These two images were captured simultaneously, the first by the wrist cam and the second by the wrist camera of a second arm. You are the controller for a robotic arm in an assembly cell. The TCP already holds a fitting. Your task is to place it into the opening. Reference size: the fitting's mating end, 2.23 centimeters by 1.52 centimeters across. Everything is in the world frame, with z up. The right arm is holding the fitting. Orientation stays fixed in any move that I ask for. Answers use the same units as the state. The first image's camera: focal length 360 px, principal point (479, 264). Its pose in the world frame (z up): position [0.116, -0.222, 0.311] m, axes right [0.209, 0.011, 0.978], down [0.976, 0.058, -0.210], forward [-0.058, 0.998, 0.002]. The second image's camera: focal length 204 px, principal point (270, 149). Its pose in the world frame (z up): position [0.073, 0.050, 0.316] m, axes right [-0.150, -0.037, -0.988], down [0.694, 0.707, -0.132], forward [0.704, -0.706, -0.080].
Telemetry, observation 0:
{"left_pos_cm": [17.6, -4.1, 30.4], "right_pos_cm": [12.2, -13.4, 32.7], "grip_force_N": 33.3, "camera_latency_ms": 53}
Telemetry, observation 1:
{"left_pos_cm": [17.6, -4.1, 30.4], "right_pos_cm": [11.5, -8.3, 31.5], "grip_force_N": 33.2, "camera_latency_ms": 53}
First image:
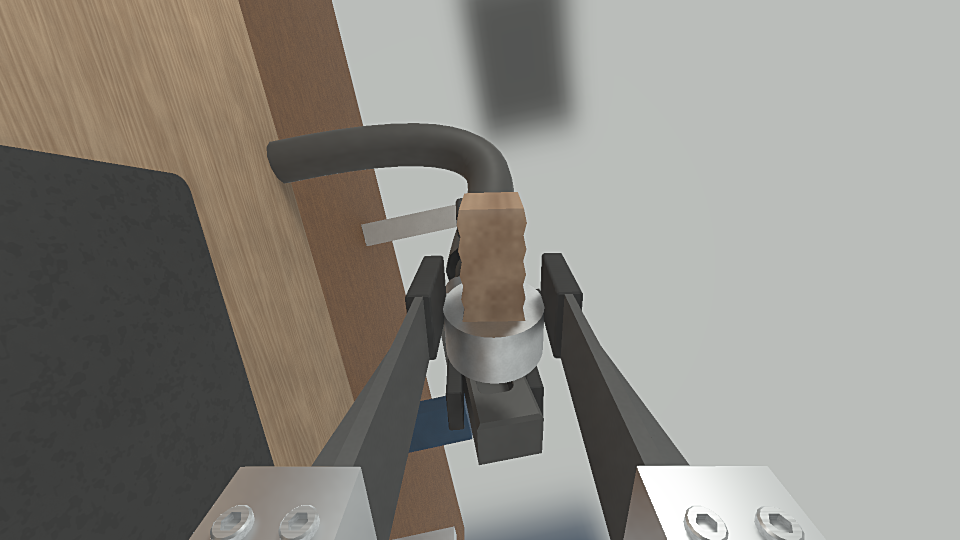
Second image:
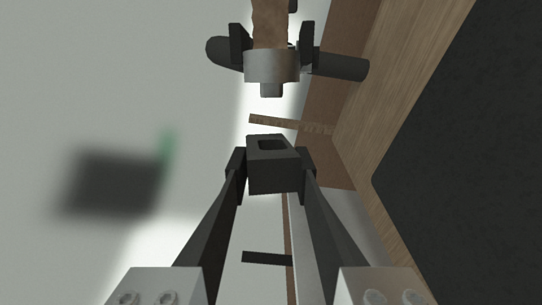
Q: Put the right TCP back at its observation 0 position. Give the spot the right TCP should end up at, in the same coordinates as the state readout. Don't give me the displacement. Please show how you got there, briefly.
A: Now at [11.5, -8.3, 31.5]
Move by [0.7, -5.1, 1.2]
x: 11.5 + 0.7 = 12.2
y: -8.3 - 5.1 = -13.4
z: 31.5 + 1.2 = 32.7
Final answer: [12.2, -13.4, 32.7]
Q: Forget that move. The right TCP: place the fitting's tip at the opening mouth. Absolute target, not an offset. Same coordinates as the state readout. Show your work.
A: Now at [11.5, -8.3, 31.5]
Move by [1.3, 3.4, -0.3]
x: 11.5 + 1.3 = 12.8
y: -8.3 + 3.4 = -4.9
z: 31.5 - 0.3 = 31.2
Final answer: [12.8, -4.9, 31.2]
